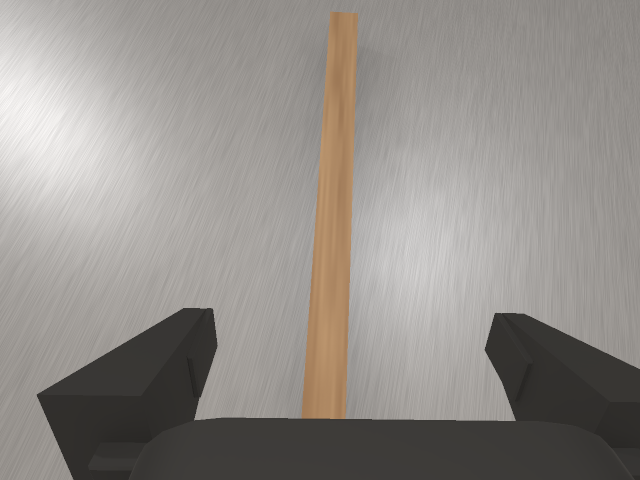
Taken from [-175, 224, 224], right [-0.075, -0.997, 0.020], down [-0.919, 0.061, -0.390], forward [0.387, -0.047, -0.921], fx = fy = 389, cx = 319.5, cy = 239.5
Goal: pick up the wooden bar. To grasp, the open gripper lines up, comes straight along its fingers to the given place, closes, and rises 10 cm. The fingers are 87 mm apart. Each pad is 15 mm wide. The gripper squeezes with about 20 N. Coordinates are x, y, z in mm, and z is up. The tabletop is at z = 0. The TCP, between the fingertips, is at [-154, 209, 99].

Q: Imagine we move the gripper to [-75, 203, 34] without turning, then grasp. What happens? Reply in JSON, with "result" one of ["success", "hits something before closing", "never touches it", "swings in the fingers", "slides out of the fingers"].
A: {"result": "never touches it"}

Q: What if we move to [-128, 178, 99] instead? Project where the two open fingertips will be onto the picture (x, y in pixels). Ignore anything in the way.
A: [310, 245] and [559, 249]

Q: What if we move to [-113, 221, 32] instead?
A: [225, 271] and [393, 274]
